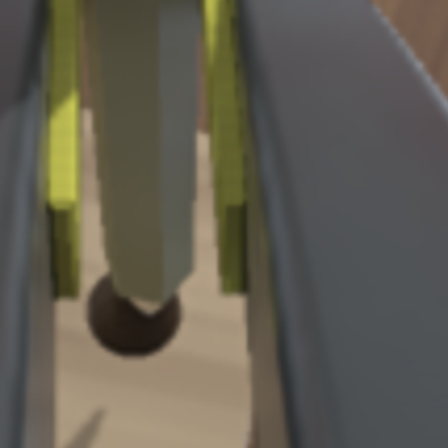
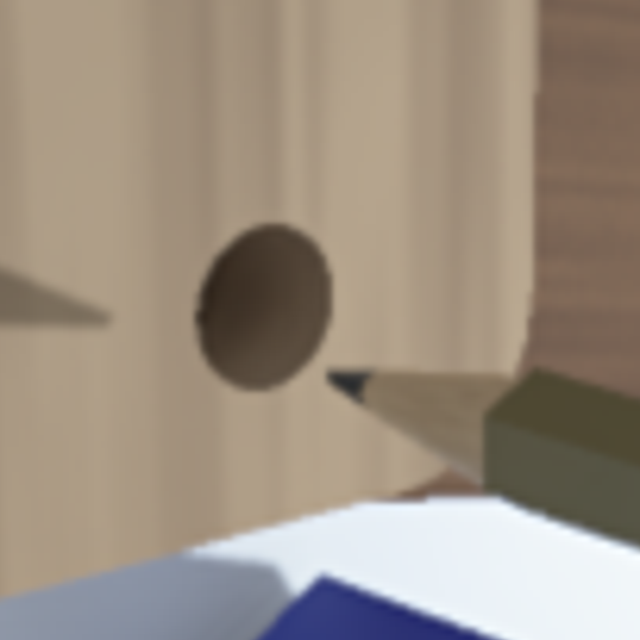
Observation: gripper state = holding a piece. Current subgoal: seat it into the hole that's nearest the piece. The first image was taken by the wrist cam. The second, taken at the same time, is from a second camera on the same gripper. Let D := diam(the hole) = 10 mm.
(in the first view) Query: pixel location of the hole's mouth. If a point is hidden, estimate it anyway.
(133, 311)
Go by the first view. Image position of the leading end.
(150, 310)
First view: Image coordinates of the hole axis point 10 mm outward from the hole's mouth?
(132, 282)
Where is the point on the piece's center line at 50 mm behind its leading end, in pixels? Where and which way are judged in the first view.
(144, 135)
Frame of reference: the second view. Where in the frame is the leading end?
(330, 376)
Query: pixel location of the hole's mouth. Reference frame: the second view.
(266, 307)
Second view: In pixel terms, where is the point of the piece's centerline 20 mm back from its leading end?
(586, 459)
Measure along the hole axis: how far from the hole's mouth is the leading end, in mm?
7.2 mm
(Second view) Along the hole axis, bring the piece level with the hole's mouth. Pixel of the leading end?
(243, 347)
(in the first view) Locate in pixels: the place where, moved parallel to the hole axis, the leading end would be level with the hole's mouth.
(150, 330)
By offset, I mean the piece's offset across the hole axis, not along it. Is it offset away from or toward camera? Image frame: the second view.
Toward
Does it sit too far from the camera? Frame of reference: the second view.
No.
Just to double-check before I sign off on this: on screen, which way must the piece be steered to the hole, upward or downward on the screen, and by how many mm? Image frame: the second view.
Upward, 2.6 mm
